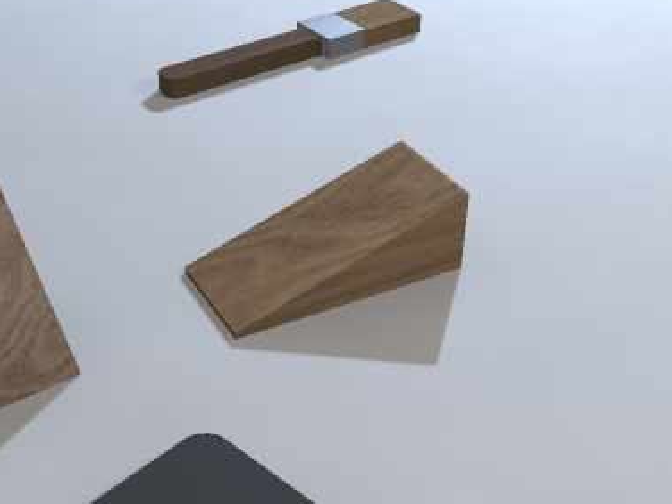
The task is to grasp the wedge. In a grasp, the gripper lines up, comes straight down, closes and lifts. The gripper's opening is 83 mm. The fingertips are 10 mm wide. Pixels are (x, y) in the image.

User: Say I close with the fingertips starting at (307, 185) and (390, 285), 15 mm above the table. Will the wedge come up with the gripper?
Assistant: Yes.
